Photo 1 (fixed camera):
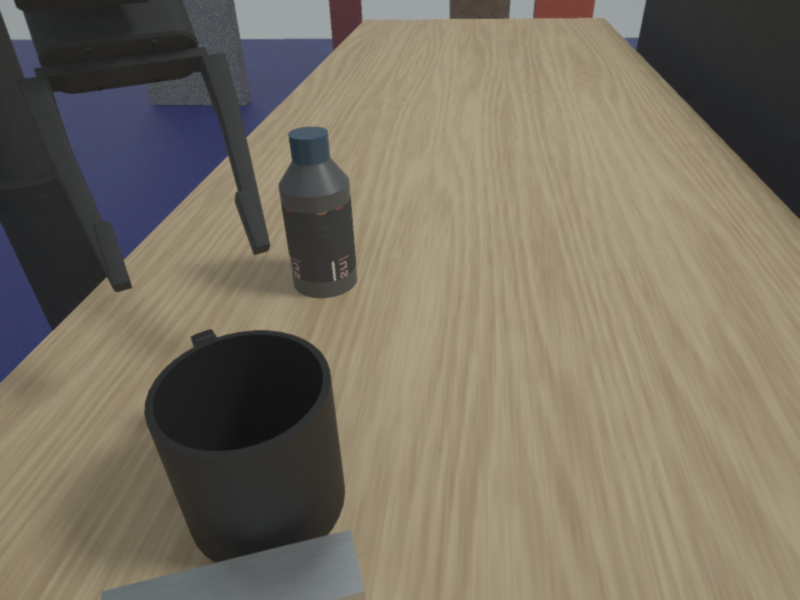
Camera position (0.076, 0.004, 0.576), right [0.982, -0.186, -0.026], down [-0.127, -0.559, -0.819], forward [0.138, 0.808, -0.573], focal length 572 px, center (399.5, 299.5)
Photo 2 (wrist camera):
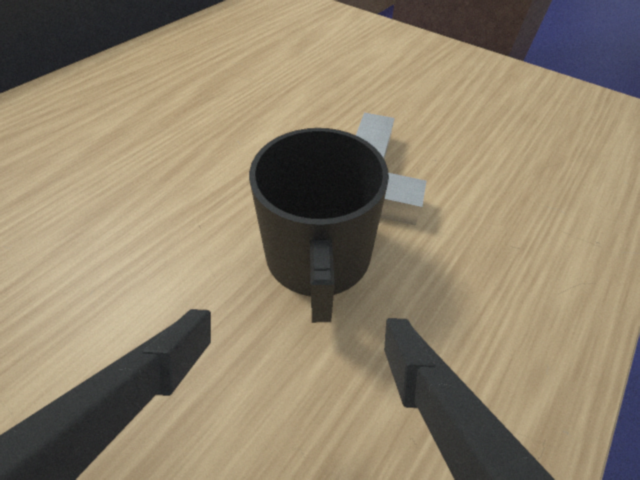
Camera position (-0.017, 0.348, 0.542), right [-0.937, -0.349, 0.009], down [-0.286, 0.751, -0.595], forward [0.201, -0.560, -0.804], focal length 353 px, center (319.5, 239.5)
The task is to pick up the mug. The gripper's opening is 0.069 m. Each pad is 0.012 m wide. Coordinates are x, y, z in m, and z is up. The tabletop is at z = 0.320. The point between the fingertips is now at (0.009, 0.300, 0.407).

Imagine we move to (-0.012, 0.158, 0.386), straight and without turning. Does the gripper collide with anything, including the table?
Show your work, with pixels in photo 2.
Path of the gripper's tip: (297, 330) to (412, 161)
Height above the table: 0.087 m to 0.066 m
After 0.067 m, a finger hits the mug at (297, 221).
Answer: Yes.
